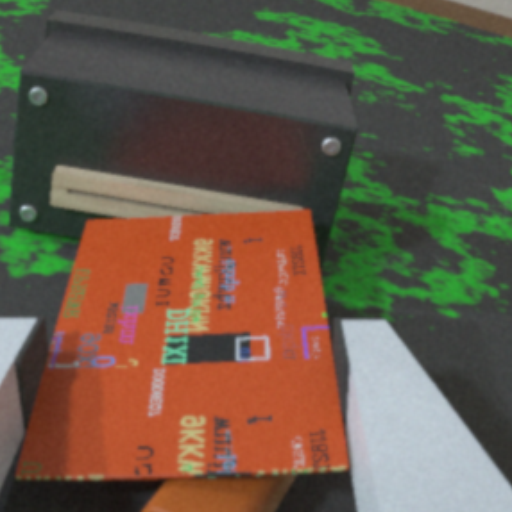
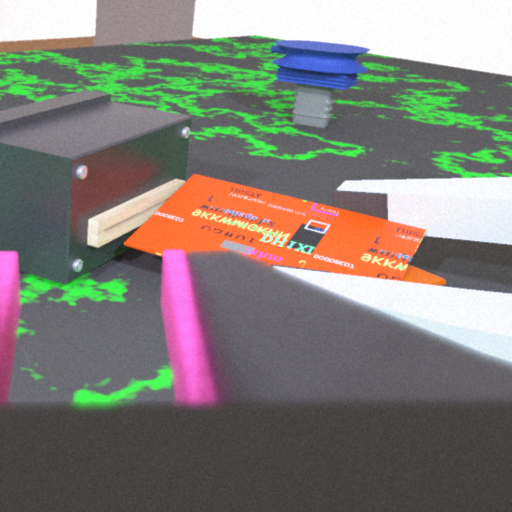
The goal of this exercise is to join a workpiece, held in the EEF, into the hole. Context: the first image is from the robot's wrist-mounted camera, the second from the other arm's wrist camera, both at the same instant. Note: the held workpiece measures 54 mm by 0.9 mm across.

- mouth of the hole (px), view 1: (175, 209)
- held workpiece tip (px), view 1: (197, 215)
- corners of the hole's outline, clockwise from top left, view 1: (71, 189), (281, 225), (280, 229), (70, 194)
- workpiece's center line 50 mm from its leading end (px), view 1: (188, 341)
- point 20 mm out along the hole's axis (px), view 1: (167, 248)
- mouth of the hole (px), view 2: (144, 211)
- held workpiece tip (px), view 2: (160, 207)
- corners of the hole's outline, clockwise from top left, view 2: (105, 229), (178, 193), (178, 196), (105, 233)
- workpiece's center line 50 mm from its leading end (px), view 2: (293, 242)
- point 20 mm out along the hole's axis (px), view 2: (194, 224)
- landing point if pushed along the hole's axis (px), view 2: (152, 205)
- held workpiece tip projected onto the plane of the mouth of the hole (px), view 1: (198, 209)

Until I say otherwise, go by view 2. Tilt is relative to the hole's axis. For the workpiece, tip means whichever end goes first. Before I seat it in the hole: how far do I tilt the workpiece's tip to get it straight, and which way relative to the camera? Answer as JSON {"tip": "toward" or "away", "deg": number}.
{"tip": "away", "deg": 2}

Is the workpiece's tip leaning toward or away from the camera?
It's leaning toward the camera.

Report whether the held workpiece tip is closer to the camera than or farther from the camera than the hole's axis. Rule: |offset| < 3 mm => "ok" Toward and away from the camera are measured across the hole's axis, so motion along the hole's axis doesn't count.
farther

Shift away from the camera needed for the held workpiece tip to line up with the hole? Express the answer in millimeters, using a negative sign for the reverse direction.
-4.8

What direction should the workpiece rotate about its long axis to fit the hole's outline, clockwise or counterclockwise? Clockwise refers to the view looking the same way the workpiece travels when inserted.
clockwise

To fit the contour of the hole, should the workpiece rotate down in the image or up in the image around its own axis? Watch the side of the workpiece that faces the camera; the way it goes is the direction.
up

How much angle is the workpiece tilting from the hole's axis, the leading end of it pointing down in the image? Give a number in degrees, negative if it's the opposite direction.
-1

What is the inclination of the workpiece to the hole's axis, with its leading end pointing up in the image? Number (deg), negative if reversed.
1

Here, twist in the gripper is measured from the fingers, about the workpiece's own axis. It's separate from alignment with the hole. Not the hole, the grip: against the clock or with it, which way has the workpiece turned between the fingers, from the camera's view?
against

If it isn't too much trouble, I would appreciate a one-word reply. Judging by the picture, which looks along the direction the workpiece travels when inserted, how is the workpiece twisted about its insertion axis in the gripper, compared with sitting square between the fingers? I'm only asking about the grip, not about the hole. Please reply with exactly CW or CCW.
CCW

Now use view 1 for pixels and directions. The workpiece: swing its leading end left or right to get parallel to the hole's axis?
right

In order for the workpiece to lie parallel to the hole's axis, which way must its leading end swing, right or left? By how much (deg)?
right, 2 deg
